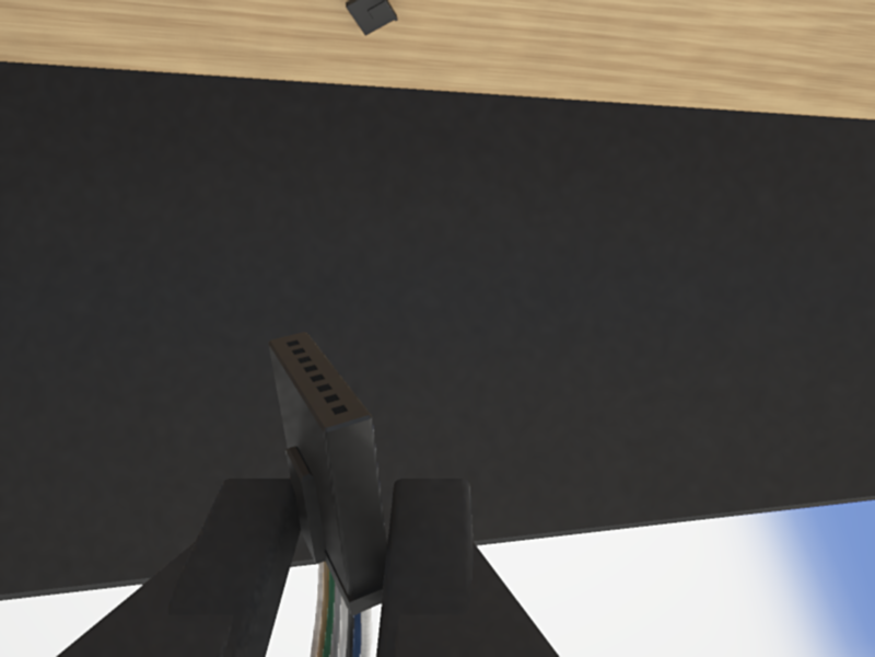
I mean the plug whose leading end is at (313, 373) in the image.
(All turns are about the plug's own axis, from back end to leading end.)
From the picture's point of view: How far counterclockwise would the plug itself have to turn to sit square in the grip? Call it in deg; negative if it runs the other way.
-27
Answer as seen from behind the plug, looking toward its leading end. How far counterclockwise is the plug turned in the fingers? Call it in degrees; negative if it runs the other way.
-27
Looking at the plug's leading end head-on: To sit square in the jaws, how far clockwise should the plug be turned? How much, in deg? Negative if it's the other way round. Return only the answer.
27
